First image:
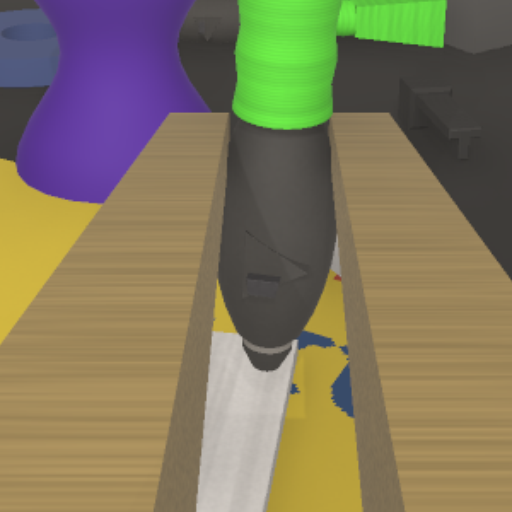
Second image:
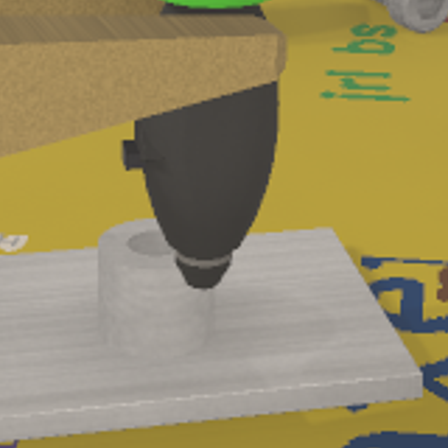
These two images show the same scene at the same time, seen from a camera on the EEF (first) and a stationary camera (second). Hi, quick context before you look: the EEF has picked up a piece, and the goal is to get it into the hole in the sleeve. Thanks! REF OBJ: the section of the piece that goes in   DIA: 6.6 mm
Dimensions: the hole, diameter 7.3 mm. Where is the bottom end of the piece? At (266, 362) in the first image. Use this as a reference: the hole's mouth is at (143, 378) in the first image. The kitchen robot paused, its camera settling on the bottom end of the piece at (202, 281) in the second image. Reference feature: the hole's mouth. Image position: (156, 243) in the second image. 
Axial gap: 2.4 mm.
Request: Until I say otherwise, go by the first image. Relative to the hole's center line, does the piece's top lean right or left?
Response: Right
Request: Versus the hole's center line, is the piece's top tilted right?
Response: Yes
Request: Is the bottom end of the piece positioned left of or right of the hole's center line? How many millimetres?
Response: Right, 16 mm
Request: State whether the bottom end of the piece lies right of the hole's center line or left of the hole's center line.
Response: Right
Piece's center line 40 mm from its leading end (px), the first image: (284, 78)
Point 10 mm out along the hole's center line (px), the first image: (141, 313)
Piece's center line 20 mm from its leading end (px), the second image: (208, 124)
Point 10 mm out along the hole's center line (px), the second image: (155, 169)
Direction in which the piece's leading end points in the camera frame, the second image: [-0.04, 0.93, 0.36]
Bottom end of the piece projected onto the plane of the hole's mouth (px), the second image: (202, 299)
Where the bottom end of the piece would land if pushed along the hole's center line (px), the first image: (265, 378)
